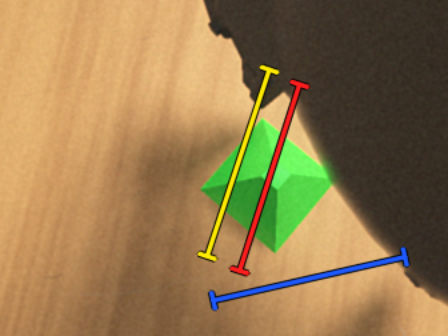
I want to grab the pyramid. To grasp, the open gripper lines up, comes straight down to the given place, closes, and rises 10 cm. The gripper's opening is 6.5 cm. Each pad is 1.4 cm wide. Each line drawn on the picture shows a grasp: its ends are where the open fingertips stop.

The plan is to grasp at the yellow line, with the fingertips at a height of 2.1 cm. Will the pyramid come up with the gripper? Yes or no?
No
